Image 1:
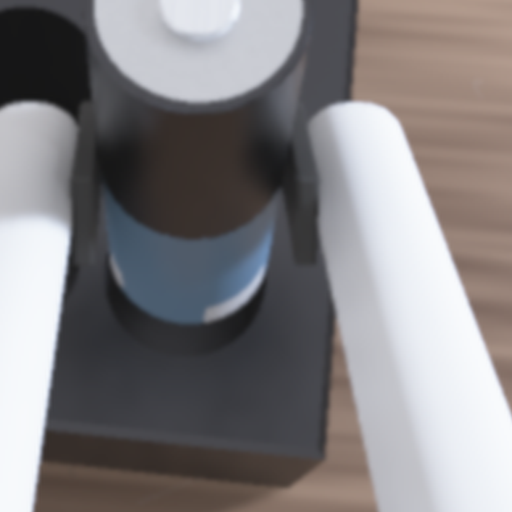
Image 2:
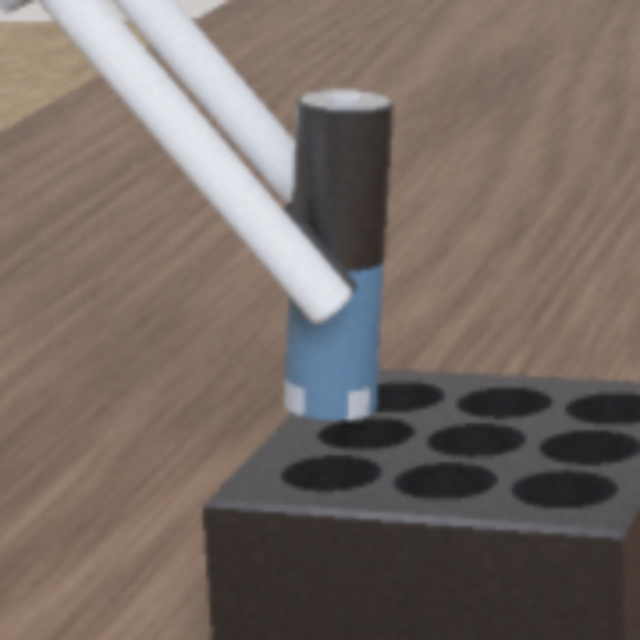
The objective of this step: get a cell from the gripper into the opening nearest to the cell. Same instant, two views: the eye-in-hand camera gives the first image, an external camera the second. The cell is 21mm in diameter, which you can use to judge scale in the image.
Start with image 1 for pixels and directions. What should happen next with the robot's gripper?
Tilt the cell's back end 5° down in the image, pivoting on its tip. Then slide it straight in.
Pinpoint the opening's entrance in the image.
[185, 275]
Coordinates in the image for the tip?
[189, 247]
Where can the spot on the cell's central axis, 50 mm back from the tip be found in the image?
[194, 95]
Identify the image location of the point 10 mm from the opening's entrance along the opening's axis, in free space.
[187, 260]
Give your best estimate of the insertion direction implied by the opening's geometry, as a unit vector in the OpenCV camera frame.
[-0.02, 0.29, 0.96]
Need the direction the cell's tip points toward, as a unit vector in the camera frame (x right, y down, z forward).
[0.00, 0.38, 0.92]
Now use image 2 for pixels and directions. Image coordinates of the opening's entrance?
[331, 473]
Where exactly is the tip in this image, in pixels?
[329, 406]
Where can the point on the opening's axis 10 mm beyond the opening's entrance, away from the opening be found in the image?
[329, 432]
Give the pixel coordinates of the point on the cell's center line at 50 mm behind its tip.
[340, 190]
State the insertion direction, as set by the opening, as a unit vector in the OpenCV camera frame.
[0.09, 0.93, 0.36]
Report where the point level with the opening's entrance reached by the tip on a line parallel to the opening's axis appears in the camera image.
[333, 473]
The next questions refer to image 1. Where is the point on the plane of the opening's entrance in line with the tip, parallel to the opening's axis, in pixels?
[185, 273]
